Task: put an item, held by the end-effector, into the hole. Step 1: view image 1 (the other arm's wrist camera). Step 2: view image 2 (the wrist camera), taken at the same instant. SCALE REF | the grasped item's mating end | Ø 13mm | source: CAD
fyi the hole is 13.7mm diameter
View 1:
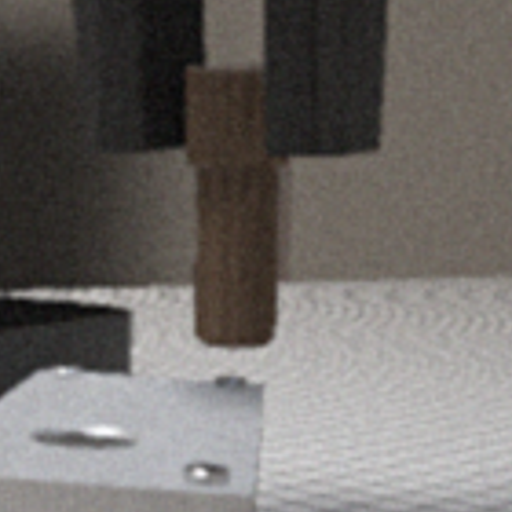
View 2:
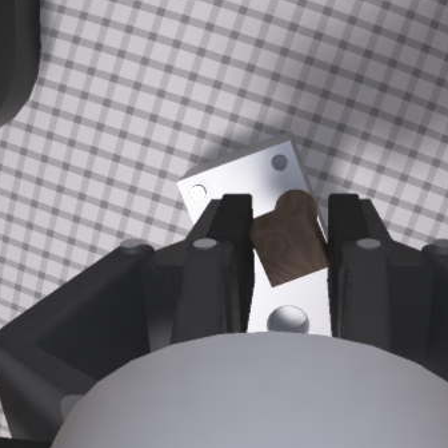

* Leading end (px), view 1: (234, 345)
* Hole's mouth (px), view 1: (85, 437)
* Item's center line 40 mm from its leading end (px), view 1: (236, 87)
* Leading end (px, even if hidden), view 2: (296, 209)
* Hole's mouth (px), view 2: (288, 325)
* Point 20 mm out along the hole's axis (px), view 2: (286, 352)
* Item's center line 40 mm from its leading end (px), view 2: (289, 247)
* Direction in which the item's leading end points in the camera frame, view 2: [0.03, -0.26, 0.97]
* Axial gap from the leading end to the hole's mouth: 8.5 mm
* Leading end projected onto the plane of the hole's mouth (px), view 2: (296, 202)
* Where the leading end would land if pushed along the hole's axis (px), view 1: (231, 399)

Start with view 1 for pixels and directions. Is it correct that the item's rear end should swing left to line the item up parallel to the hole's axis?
No

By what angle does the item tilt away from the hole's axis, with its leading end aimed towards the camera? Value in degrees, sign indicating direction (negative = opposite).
1

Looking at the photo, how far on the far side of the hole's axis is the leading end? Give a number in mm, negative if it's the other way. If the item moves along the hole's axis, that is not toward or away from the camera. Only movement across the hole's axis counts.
37.9

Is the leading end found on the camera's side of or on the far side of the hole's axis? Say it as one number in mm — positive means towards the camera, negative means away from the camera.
-37.9
